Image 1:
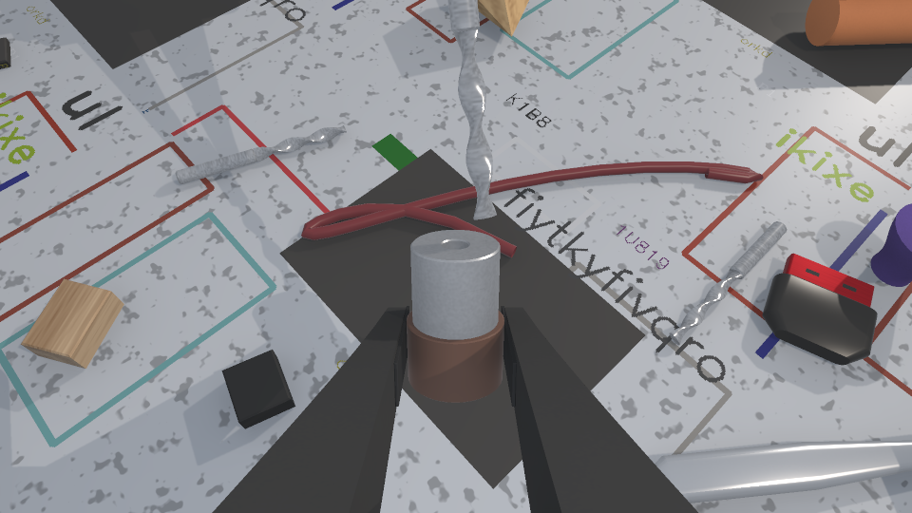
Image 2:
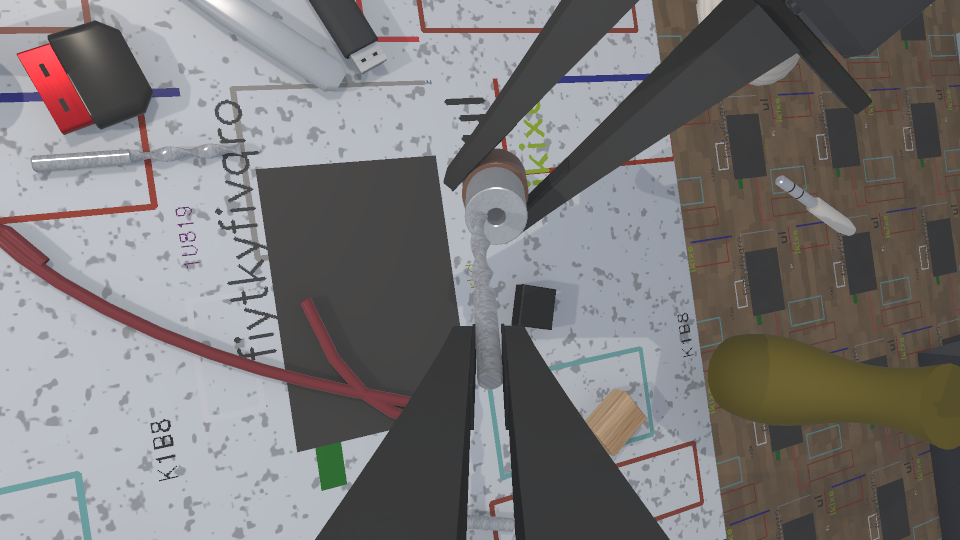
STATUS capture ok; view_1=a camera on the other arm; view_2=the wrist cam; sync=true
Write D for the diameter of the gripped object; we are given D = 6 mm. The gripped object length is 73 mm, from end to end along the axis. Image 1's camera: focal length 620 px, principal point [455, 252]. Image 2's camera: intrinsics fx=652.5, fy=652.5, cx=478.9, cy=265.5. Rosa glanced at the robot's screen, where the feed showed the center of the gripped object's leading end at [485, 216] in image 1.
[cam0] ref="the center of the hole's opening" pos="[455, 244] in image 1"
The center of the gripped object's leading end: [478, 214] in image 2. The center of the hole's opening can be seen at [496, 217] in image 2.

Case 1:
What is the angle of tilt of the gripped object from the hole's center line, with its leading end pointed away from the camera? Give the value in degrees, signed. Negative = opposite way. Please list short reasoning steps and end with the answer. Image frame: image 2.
Leading end at [478, 214]
50 mm back along its center line: [485, 316]
If it were straight, that would be at [477, 296]
The difference has a component of 21.3 px further from the camera
At about 3.36 px/mm, that's 21.3 / 3.36 = 6.3 mm
Its back end leans asin(6.3 / 50) = 7° that way, so its leading end points nearer to the camera
=> -7
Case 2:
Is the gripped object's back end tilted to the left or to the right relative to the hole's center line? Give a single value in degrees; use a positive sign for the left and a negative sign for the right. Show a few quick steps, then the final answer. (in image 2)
Leading end at [478, 214]
50 mm back along its center line: [485, 316]
If it were straight, that would be at [477, 296]
The difference has a component of 8.2 px to the right
At about 3.96 px/mm, that's 8.2 / 3.96 = 2.1 mm
Its back end leans asin(2.1 / 50) = 2° that way, so its leading end points to the left
=> -2
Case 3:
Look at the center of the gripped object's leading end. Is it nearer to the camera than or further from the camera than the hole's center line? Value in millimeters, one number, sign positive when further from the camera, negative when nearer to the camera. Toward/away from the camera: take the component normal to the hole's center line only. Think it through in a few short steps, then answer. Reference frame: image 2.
Image 2: leading end at [478, 214], hole at [496, 217]
Image 1: leading end at [485, 216], hole at [455, 244]
Let g be the gap along the axis, d the offset away from image 2's camera, and s the offset to the right in image 2
s ≈ -5.7 mm
In image 2 it looks -1.1 mm out along the axis: 0.41 g + 0.91 d + 0.03 s = -1.1
In image 1 it looks 6.2 mm out along the axis: 0.93 g + 0.26 d - 0.24 s = 6.2
Solving: g = 6.3 mm, d = -3.8 mm
=> -3.8
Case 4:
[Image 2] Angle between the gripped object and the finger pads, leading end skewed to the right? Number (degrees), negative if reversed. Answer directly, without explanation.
-2
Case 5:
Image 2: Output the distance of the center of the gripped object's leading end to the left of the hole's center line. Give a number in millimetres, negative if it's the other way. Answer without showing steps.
5.7
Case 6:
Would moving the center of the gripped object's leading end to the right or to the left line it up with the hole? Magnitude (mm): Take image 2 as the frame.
5.7 mm right
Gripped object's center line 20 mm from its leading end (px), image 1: [475, 128]
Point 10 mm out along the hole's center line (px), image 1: [455, 202]
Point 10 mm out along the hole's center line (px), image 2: [496, 230]
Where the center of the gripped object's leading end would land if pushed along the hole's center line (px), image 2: [478, 206]
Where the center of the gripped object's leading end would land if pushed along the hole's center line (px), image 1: [484, 242]
